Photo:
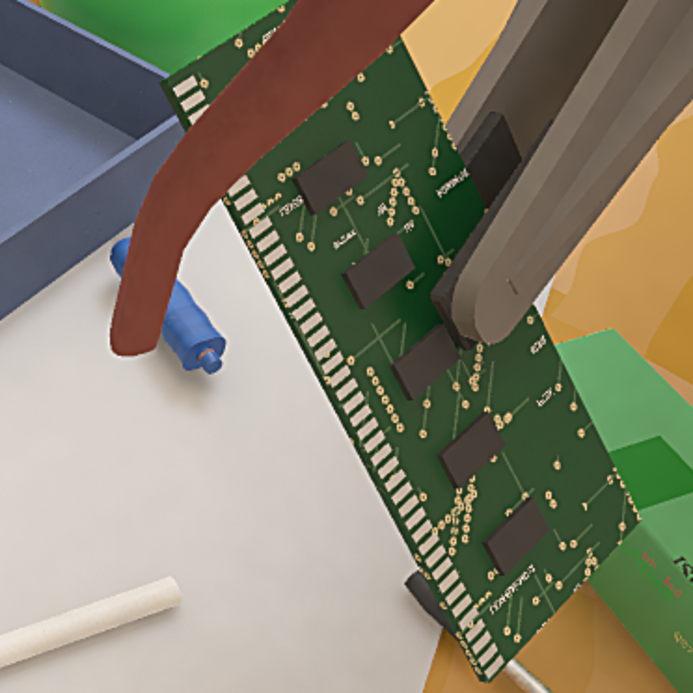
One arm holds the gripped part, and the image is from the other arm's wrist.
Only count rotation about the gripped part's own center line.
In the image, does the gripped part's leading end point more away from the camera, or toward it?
toward
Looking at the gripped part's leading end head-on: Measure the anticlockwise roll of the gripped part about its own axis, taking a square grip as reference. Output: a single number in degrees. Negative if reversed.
22
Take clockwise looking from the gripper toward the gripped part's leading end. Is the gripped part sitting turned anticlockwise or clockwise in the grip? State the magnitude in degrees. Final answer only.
clockwise, 22 deg
